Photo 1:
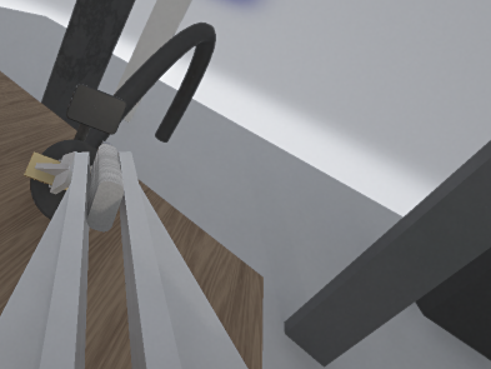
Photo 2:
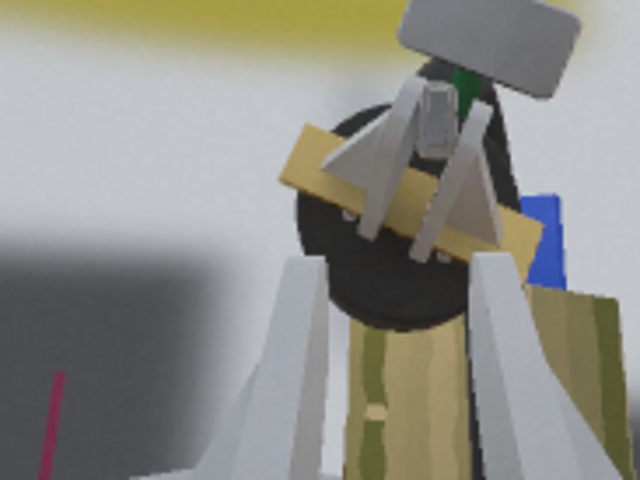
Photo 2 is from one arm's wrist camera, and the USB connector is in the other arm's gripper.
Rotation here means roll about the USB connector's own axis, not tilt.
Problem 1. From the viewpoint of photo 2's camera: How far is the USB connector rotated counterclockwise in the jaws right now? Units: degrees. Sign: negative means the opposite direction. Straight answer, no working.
19
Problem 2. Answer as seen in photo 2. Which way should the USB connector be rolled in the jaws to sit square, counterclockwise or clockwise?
Clockwise
